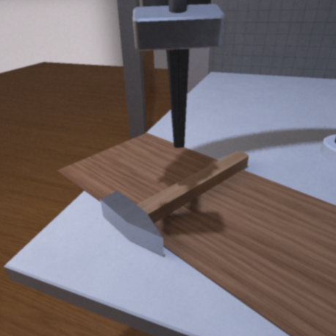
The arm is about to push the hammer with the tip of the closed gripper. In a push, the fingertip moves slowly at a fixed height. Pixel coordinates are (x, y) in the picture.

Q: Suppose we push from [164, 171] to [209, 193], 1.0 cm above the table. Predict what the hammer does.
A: It slides, and turns clockwise by about 20° (seen from above).
